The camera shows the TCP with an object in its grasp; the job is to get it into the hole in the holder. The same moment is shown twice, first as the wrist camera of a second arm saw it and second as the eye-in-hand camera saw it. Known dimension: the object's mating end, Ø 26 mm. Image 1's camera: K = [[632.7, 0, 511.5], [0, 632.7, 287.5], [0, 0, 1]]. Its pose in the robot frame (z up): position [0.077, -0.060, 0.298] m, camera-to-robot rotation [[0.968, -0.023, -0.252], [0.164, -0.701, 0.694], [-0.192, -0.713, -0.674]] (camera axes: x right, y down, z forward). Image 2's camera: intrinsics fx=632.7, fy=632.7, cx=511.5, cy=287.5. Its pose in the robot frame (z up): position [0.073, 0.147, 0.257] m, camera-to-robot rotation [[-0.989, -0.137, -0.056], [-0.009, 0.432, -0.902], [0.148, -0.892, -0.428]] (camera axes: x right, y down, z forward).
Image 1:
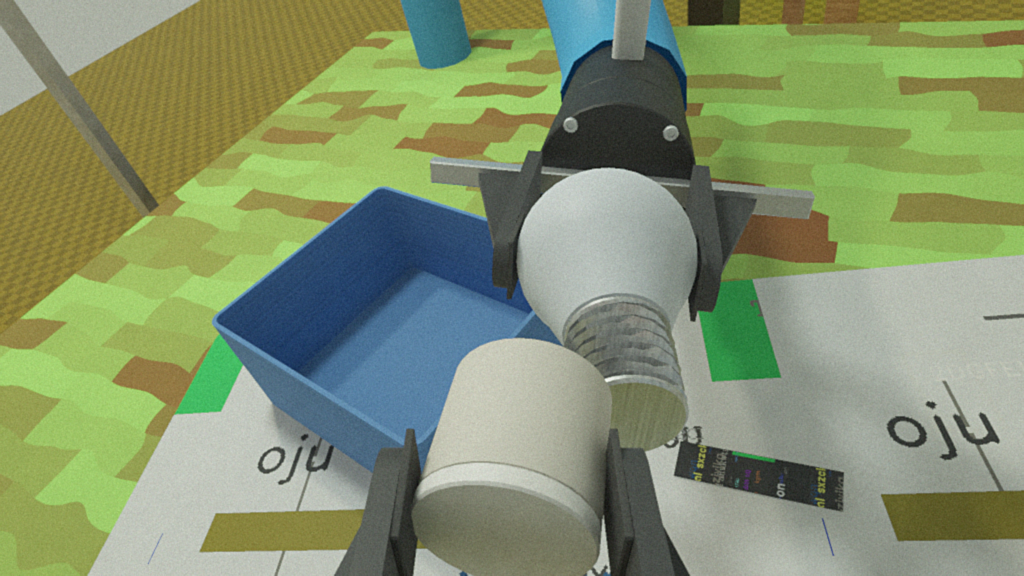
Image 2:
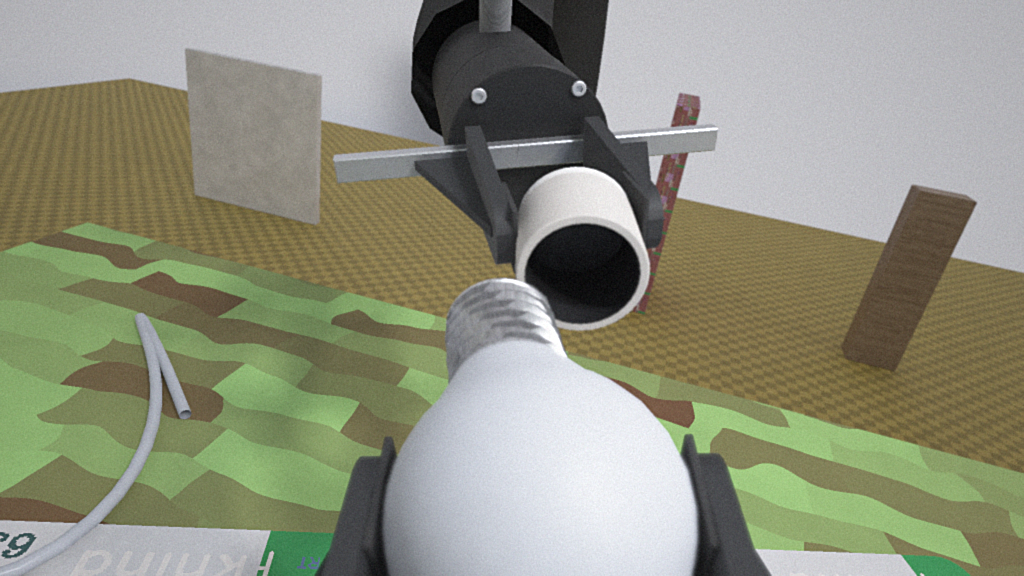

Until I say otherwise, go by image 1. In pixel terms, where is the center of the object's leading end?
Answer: (628, 420)

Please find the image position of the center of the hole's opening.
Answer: (532, 394)

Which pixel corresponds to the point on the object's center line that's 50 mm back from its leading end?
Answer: (607, 272)

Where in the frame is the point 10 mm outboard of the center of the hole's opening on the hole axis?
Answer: (539, 358)

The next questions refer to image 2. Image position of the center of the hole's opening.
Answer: (582, 275)

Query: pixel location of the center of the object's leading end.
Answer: (498, 322)

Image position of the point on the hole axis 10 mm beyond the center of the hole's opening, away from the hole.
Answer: (585, 298)

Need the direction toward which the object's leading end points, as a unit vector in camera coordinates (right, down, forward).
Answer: [-0.13, -0.51, 0.85]

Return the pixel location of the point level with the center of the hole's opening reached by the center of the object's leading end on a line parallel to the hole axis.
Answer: (499, 311)

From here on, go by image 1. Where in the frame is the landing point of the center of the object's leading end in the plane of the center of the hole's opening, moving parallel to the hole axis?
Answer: (627, 438)

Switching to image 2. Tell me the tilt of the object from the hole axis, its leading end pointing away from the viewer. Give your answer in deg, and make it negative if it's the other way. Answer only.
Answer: -1

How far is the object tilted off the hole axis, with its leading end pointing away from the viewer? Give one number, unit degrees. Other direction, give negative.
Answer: -1

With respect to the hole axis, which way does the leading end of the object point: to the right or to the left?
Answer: Left

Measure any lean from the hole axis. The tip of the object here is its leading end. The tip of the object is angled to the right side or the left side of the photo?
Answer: It is angled to the left side.

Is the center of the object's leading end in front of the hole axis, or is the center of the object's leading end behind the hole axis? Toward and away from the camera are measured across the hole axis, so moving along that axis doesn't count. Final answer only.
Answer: Behind

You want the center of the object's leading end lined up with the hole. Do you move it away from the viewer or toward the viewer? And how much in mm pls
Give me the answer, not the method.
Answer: Toward, 9.2 mm

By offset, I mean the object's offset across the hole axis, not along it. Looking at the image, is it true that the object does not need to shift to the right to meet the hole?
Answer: No

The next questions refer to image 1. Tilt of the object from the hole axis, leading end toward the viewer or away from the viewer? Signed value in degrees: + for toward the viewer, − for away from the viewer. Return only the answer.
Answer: 1

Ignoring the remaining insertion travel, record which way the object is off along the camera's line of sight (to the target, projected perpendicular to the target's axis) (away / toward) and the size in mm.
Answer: Away, 9.4 mm

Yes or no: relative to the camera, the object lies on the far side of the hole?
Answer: Yes
